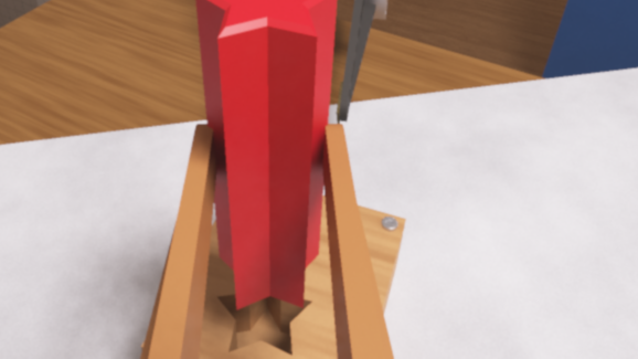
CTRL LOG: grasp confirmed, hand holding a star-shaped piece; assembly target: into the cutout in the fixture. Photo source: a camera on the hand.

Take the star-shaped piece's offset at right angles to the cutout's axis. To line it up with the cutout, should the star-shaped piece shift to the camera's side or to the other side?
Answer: the other side
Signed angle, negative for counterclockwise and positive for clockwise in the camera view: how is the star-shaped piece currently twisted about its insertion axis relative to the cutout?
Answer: -5°
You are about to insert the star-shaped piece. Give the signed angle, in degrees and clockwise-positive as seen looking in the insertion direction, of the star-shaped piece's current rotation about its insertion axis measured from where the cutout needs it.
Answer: -5°
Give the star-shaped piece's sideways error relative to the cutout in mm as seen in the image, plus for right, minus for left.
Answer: +2 mm
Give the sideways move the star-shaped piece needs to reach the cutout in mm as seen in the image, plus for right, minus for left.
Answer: -2 mm
